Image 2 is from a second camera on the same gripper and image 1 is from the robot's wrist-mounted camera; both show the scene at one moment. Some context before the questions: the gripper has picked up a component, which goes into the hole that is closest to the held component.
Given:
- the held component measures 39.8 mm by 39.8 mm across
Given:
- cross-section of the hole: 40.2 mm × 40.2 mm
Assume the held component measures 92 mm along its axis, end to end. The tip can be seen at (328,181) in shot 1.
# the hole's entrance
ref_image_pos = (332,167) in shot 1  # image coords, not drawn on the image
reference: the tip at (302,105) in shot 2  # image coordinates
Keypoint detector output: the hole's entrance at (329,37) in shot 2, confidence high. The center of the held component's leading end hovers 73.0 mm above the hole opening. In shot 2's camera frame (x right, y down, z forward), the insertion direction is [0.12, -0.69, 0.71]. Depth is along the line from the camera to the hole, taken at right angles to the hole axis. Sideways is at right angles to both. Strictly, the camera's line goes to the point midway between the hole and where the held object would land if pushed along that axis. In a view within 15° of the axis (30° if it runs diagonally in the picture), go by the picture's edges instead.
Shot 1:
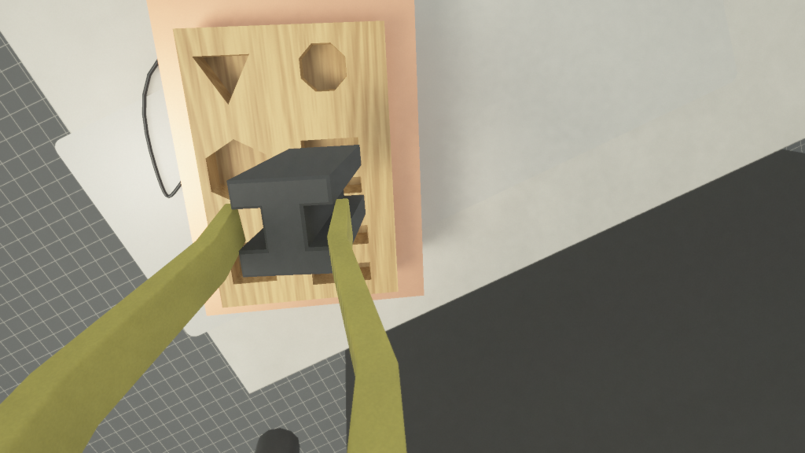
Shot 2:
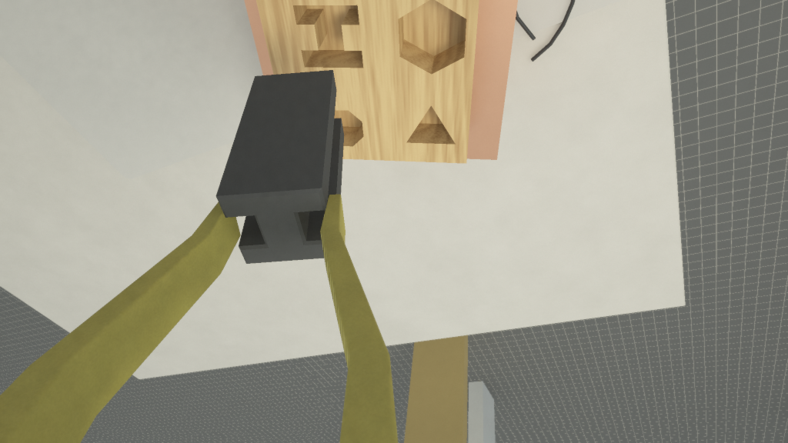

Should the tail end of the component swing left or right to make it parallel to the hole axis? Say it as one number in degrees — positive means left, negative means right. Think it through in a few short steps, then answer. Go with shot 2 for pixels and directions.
Tip at (302,105)
50 mm back along its center line: (292,164)
If it were straight, that would be at (274,162)
The difference has a component of 16.7 px right
At about 2.23 px/mm, that's 16.7 / 2.23 = 7.5 mm
Its tail end leans asin(7.5 / 50) = 9° that way, so its tip points left
So: 9
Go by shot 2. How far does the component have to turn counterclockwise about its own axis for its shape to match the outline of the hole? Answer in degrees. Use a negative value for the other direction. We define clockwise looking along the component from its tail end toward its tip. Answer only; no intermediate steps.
-1
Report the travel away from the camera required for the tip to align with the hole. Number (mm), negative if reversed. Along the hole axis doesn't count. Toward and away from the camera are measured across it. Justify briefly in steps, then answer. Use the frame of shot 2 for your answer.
Tip at (302,105), hole at (329,37)
Gap along the axis ≈ 73.0 mm
Pushed straight in, it lands at (331,47)
Its miss has a component of 7.1 px away from the camera
Scale that way ≈ 1.43 px/mm
Offset = 7.1 / 1.43 = 5.0 mm
So: -5.0
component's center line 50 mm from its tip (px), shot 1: (308,202)
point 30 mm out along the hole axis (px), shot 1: (331,175)
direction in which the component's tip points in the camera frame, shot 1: [0.04, -0.29, 0.96]
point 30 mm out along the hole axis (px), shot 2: (318,59)
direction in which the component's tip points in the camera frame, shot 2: [-0.04, -0.71, 0.70]
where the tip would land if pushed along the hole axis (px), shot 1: (330,158)
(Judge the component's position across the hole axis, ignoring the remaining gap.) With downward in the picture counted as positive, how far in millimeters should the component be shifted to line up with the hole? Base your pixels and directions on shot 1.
+6.0 mm
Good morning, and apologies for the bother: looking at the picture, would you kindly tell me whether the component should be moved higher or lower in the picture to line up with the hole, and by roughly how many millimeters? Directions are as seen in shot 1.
Lower, by 6.0 mm
